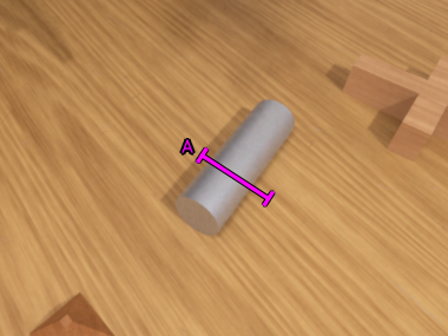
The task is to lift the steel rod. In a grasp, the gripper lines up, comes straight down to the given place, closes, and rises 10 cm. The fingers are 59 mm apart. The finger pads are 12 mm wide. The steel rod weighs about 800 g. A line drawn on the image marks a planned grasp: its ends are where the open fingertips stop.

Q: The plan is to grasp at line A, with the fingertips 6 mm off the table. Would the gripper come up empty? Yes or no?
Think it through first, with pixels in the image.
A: Open fingertips: [202, 155] and [268, 198]
Way in: clear.
The fingers overlap it by 28 mm from their tips.
Width at the pads: 34 mm
Once gripped, the pads press on it head-on.
Weight: about 800 g
Center of mass: [239, 162], 6 mm horizontally from the middle of where it's gripped
The pads can hold that.
Answer: No
